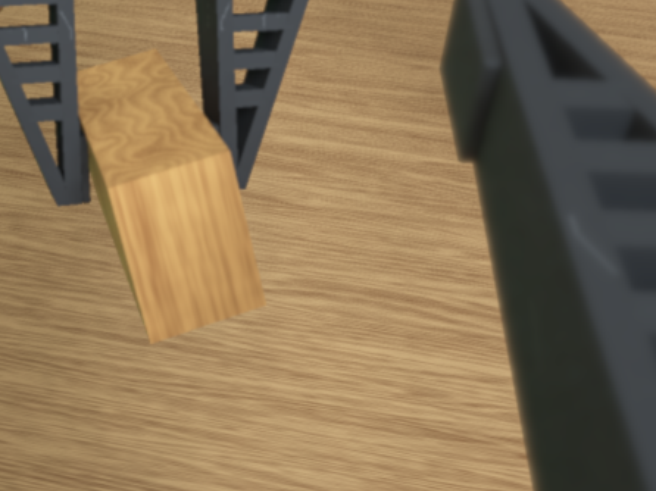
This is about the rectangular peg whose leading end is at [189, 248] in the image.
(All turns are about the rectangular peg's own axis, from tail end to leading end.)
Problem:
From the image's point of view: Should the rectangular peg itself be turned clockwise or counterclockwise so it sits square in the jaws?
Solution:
Clockwise

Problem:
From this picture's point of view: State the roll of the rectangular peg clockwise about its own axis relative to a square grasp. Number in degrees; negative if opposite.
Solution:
-13

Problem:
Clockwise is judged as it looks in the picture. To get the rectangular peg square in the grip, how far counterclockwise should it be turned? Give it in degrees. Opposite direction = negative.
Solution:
-13
